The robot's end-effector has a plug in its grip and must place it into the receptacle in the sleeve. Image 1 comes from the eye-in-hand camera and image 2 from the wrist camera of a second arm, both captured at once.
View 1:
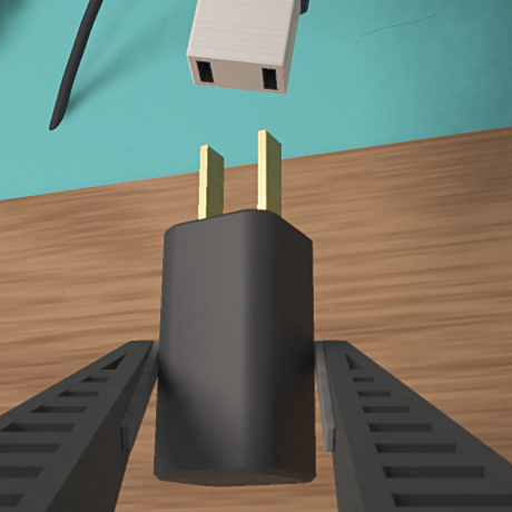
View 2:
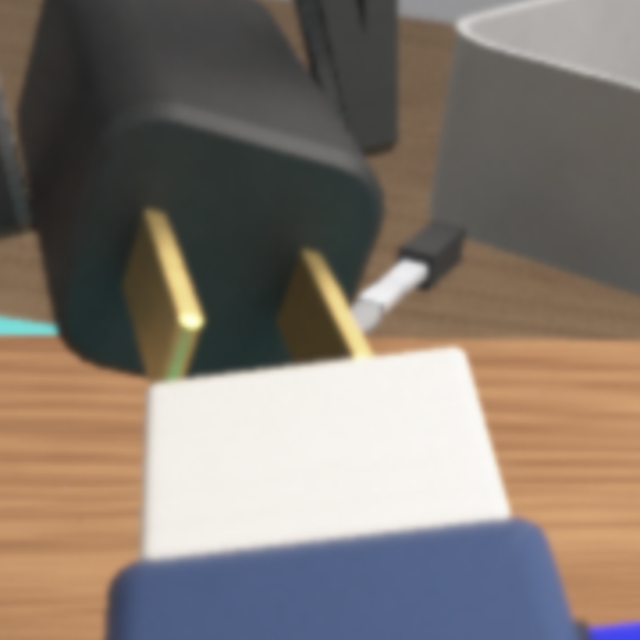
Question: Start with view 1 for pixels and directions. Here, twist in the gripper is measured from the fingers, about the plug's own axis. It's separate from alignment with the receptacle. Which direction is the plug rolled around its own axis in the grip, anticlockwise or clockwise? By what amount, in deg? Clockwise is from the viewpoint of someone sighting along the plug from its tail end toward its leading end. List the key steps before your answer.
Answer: Across its leading end, its midline runs from (209,151) to (273,134)
Square in the fingers, that would run from (203,143) to (278,143)
So it's rolled about 28° anticlockwise
Answer: anticlockwise, 28°
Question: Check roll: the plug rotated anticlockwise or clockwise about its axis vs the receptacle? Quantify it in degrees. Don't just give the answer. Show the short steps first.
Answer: Across its leading end, its midline runs from (209,151) to (273,134)
Matched to the receptacle, that would run from (204,144) to (277,142)
So it's rolled about 26° anticlockwise
Answer: anticlockwise, 26°
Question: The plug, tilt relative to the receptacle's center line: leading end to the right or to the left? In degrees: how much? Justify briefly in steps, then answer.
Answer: Leading end at (240,143)
50 mm back along its center line: (237,402)
If it were straight, that would be at (194,399)
The difference has a component of 42.6 px to the right
At about 5.77 px/mm, that's 42.6 / 5.77 = 7.4 mm
Its tail end leans asin(7.4 / 50) = 9° that way, so its leading end points to the left
Answer: left, 9°
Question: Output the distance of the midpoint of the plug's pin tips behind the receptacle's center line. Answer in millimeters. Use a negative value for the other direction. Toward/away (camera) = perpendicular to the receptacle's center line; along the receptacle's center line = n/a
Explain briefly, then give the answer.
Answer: View 1: leading end at (240,143), receptacle at (237,75)
View 2: leading end at (266,382), receptacle at (312,443)
Let g be the gap along the axis, d the offset away from view 1's camera, and s the offset to the right in view 1
s ≈ 3.1 mm
In view 1 it looks 12.2 mm out along the axis: 0.86 g + 0.51 d - 0.01 s = 12.2
In view 2 it looks 4.5 mm out along the axis: 0.52 g - 0.84 d - 0.15 s = 4.5
Solving: g = 13.0 mm, d = 2.1 mm
Answer: 2.1
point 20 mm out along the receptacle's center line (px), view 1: (219,168)
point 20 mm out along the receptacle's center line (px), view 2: (295,296)
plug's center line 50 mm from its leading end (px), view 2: (165,128)
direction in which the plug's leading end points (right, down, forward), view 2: [0.21, 0.61, -0.76]
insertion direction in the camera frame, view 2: [0.07, 0.64, -0.77]
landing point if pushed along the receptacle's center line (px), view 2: (274,485)
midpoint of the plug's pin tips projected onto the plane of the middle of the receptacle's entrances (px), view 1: (251,84)
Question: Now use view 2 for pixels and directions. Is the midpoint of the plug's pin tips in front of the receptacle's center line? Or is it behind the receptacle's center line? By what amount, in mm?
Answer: behind, 2.7 mm
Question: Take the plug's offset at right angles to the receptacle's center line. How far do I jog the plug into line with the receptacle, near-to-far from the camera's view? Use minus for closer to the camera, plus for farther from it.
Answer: -2.7 mm
